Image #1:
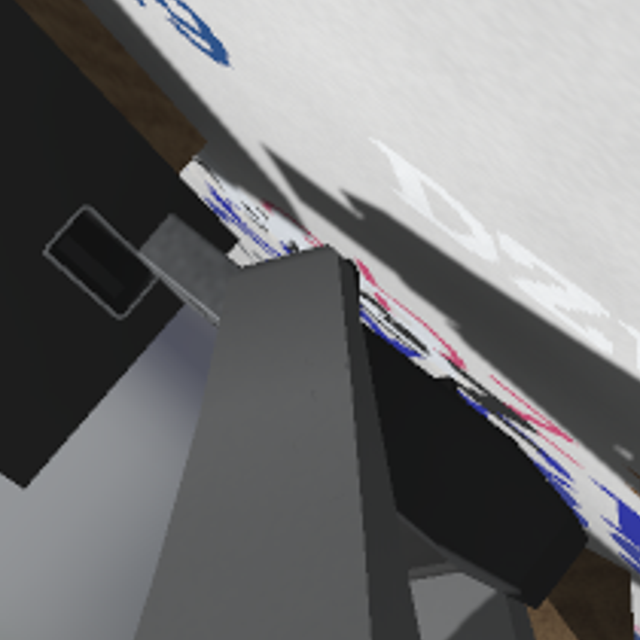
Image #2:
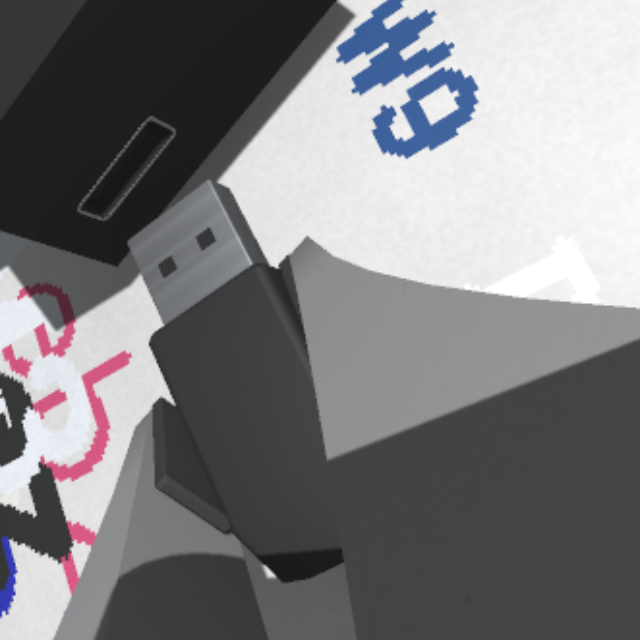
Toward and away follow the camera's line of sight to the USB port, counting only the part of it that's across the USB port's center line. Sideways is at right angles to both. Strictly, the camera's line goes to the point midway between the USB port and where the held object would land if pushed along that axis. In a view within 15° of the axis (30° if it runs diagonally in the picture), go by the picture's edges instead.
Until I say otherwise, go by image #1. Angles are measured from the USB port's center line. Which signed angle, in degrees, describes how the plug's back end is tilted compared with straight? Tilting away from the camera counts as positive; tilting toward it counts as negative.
+15°

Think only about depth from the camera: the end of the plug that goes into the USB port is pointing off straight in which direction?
Toward the camera

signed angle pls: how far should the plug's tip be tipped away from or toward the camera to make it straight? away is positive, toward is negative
+15°

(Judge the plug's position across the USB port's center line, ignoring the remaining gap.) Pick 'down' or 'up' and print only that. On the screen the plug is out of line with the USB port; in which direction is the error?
up
